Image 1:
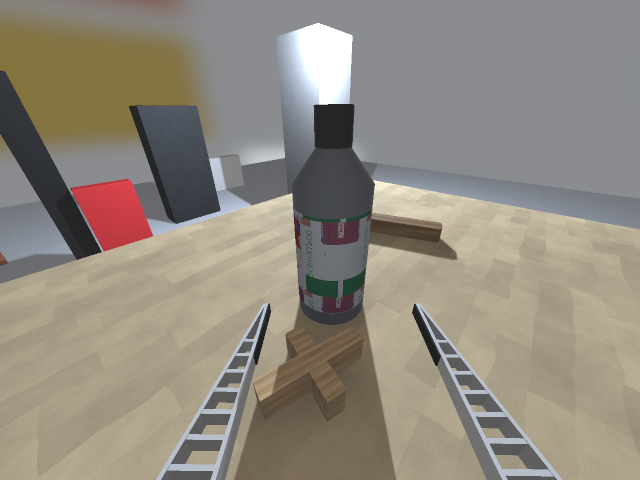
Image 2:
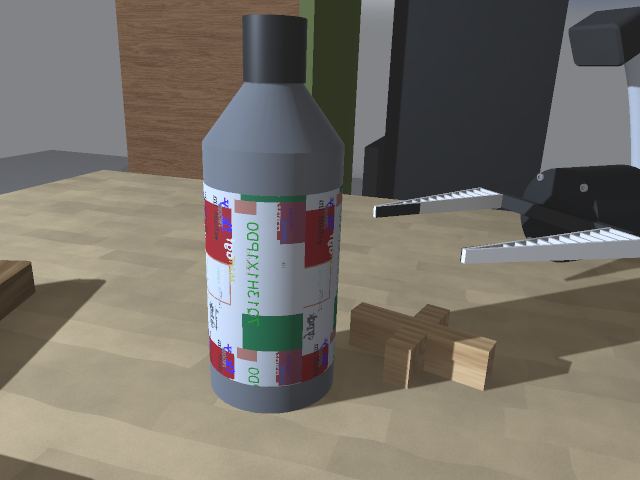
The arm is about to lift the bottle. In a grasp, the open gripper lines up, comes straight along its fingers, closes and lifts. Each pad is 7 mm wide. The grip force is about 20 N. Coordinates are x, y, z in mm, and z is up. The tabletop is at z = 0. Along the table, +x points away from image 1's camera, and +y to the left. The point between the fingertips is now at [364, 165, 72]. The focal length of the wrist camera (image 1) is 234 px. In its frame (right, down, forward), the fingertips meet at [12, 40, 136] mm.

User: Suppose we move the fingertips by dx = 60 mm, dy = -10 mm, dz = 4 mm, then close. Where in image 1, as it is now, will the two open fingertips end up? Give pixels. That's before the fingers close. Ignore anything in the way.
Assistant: [296, 249] and [400, 249]

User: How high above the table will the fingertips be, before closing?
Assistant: 76 mm

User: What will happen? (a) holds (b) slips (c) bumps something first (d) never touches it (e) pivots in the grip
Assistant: b
